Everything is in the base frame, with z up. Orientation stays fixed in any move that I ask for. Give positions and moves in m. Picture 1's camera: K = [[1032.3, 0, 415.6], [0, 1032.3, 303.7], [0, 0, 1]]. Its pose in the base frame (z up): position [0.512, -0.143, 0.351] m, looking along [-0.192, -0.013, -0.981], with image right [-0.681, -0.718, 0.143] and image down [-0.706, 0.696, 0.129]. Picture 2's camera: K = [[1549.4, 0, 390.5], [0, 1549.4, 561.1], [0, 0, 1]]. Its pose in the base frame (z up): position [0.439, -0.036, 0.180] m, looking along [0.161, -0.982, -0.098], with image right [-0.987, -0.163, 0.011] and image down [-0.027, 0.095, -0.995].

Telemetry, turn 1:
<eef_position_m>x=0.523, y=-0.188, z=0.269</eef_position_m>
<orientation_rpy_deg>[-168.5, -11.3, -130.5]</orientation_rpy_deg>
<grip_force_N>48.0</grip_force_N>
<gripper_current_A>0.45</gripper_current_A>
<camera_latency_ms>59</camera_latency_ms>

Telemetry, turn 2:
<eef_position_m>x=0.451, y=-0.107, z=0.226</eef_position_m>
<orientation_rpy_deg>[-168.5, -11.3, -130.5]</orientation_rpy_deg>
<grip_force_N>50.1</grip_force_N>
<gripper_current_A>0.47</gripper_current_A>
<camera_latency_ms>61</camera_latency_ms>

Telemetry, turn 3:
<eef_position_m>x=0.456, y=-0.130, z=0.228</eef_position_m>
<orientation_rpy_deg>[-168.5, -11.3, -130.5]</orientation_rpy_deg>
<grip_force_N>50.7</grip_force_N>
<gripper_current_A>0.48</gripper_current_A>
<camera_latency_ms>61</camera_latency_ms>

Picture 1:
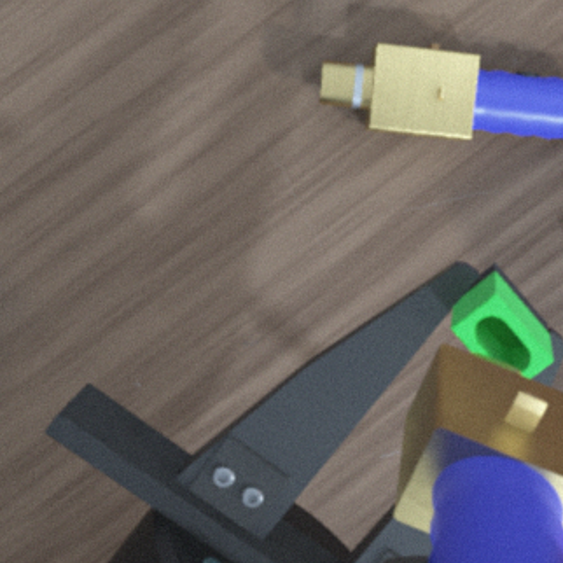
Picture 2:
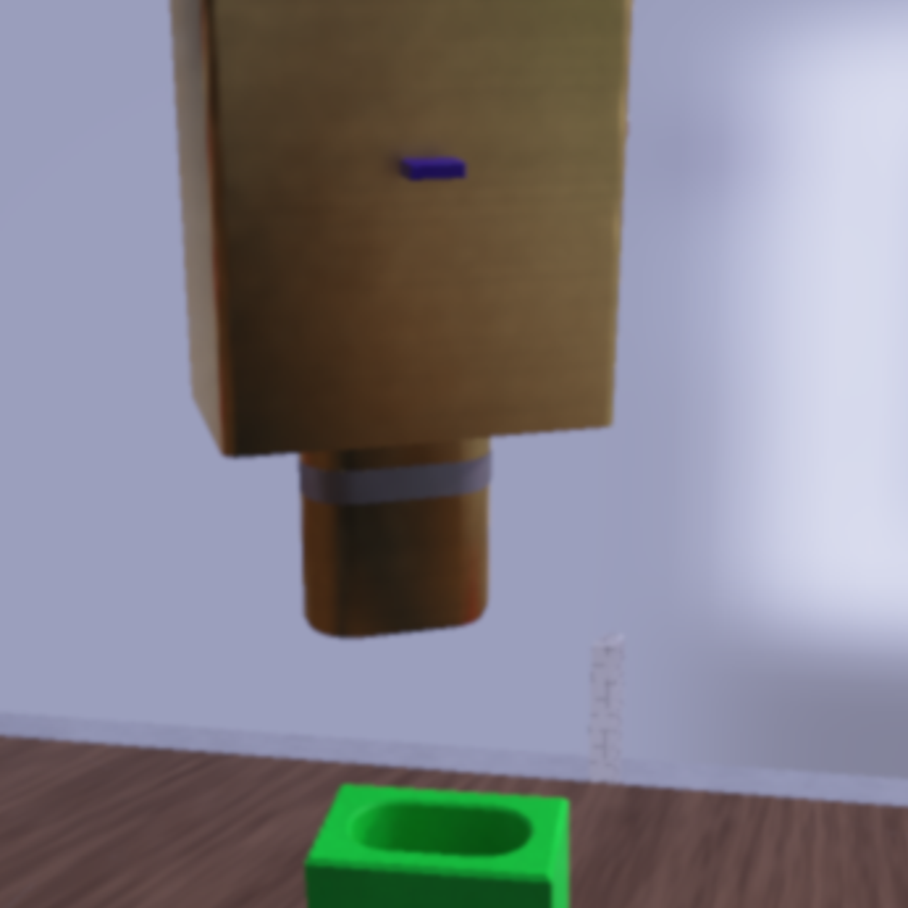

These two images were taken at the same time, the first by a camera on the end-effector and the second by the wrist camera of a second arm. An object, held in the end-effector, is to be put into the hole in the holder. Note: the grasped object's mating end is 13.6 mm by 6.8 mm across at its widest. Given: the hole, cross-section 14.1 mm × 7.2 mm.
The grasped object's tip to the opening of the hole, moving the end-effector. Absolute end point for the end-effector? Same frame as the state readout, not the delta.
x=0.453, y=-0.136, z=0.211
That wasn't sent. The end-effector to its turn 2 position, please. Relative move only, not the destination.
x=-0.005, y=0.023, z=-0.002
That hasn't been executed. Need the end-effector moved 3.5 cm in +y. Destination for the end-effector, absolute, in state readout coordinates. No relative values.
x=0.456, y=-0.095, z=0.228
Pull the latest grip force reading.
50.7 N
